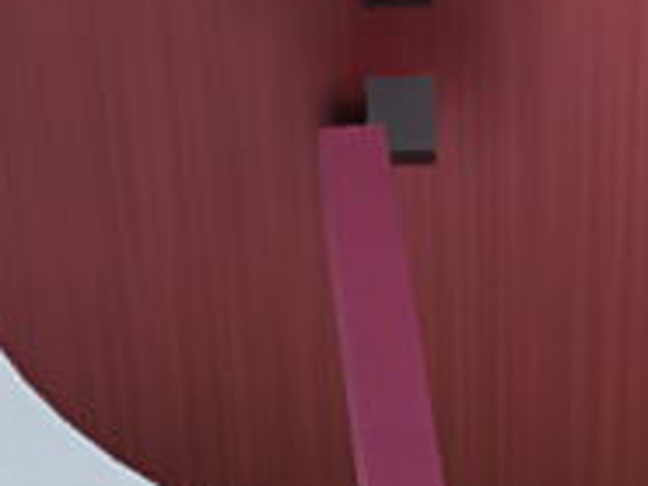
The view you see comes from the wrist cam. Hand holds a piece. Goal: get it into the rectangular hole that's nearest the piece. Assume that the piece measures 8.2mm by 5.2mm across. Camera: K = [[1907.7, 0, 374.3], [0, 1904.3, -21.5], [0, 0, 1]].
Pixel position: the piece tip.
(351, 159)
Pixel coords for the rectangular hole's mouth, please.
(401, 121)
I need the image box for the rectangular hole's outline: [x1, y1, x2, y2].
[366, 75, 436, 167]
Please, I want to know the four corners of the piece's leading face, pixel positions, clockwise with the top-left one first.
(320, 128), (383, 124), (381, 189), (320, 194)
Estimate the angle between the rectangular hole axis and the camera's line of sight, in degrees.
30°
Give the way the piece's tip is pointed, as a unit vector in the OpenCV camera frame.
[-0.12, -0.68, 0.72]
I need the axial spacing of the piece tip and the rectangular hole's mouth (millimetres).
1.6 mm
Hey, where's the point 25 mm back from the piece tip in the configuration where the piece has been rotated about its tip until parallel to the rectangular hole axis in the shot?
(351, 344)
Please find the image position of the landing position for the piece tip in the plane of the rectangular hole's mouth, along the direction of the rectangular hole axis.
(351, 149)
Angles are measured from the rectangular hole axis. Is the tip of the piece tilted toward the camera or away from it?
toward
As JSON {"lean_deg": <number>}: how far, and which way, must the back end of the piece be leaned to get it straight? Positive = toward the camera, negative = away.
{"lean_deg": 18}
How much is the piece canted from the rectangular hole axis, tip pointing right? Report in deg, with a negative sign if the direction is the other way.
-6
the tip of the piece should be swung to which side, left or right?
right
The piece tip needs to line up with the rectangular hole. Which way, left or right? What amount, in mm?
Right, 4.2 mm
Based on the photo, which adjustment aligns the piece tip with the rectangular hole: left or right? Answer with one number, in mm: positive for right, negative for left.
4.2
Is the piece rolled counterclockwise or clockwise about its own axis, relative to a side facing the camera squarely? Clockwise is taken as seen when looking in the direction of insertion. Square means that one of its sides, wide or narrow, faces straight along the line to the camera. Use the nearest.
Clockwise
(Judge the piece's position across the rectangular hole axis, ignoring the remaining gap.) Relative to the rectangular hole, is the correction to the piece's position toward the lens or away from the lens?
Toward the lens
